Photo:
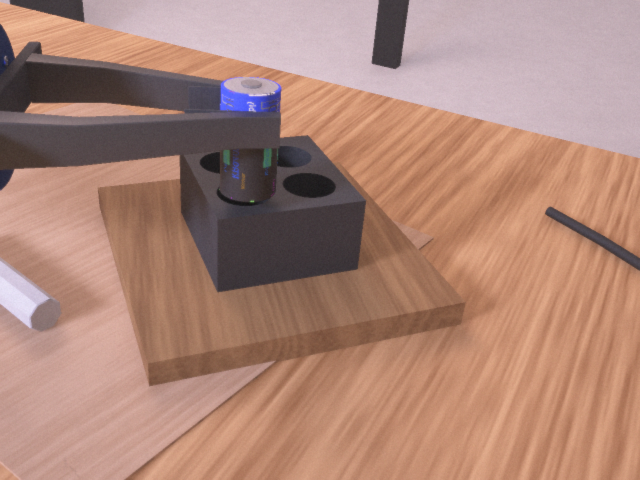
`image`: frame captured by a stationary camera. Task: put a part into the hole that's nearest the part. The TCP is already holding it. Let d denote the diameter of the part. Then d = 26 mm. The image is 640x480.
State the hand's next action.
Swing the part's upper end 3° to the near side, pivoting on its tip. Shift the part 1.6 mm left and 10.1 mm to the far side. Then guide it straight in.
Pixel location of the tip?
(247, 190)
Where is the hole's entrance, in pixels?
(244, 192)
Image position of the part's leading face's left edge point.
(219, 189)
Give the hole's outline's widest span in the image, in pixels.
55 px
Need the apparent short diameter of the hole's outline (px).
26 px
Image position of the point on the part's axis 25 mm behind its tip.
(249, 139)
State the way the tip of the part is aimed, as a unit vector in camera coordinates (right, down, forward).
[-0.08, 0.87, 0.49]
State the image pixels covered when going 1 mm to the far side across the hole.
1.0
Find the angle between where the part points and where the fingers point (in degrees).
90°
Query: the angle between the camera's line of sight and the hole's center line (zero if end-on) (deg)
62°
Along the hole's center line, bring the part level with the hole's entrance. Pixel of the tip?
(247, 202)
